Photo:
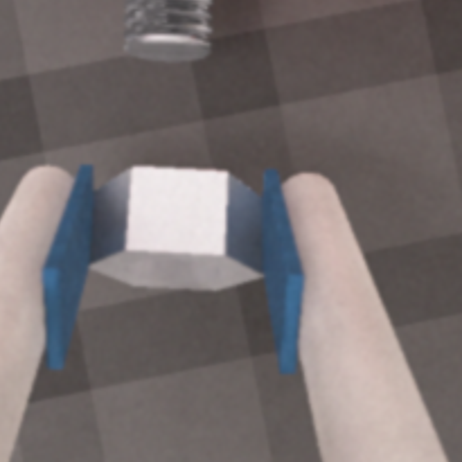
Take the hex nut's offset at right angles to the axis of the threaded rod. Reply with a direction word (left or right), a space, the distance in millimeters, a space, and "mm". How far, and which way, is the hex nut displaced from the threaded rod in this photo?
right 2.8 mm
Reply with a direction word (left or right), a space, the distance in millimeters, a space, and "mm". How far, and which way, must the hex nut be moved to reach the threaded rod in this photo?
left 2.8 mm
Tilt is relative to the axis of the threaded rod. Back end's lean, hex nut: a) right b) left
b
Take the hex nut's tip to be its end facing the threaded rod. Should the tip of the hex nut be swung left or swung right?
It should be swung left.
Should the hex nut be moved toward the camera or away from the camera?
away from the camera
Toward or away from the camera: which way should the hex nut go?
Away from the camera
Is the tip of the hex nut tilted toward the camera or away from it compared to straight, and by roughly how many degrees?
Away from the camera, 15°
